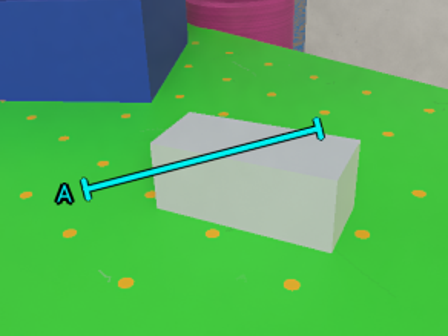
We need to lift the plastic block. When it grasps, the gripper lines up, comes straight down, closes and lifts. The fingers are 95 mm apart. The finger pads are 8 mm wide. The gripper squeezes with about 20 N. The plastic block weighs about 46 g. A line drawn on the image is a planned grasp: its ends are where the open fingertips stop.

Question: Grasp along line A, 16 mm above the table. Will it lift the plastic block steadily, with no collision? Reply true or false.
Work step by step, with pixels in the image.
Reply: Open fingertips: (86, 189) and (318, 128)
Way in: clear.
The fingers overlap it by 11 mm from their tips.
Width at the pads: 39 mm
Once gripped, the pads press on it about 10° from head-on.
Weight: about 46 g
Center of mass: (253, 175), 21 mm horizontally from the middle of where it's gripped
The pads can hold that.
Answer: true
